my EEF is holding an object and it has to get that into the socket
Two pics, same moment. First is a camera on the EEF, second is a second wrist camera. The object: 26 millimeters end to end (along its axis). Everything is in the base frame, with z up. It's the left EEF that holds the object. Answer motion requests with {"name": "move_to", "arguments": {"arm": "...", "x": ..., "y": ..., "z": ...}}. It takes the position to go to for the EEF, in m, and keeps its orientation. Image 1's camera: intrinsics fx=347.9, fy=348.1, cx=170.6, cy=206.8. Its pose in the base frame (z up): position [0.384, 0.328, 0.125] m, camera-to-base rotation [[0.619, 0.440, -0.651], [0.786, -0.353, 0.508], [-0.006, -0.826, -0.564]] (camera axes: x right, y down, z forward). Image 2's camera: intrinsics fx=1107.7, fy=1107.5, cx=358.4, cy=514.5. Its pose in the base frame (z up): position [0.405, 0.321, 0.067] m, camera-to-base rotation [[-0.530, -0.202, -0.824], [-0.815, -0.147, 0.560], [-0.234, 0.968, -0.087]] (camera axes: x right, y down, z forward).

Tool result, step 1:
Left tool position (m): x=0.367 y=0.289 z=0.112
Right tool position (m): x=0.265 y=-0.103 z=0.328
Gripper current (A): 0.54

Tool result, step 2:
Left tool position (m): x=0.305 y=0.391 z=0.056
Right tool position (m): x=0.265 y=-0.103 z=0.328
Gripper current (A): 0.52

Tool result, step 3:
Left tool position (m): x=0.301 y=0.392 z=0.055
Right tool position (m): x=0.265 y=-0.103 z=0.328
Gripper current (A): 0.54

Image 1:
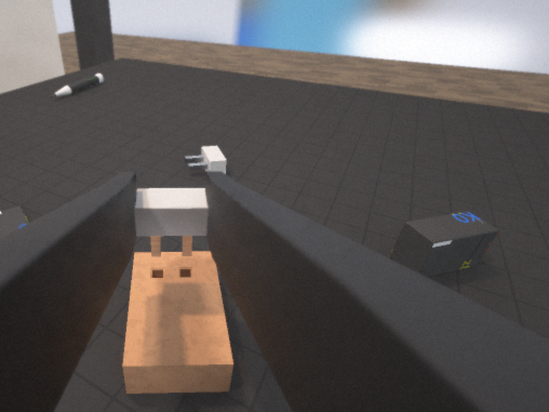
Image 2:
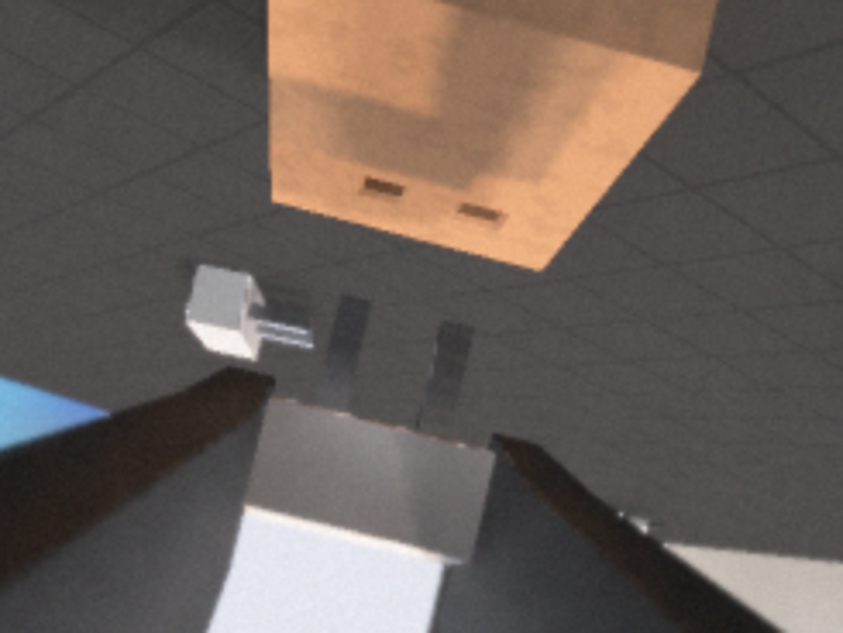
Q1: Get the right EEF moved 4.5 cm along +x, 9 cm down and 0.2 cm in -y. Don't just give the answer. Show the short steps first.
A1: Now at x=0.265 y=-0.103 z=0.328
Move by x=0.045 y=-0.002 z=-0.090
x: 0.265 + 0.045 = 0.310
y: -0.103 - 0.002 = -0.105
z: 0.328 - 0.090 = 0.238
So: {"name": "move_to", "arguments": {"arm": "right", "x": 0.310, "y": -0.105, "z": 0.238}}

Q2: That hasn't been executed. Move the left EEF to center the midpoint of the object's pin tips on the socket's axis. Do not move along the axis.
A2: {"name": "move_to", "arguments": {"arm": "left", "x": 0.297, "y": 0.395, "z": 0.055}}
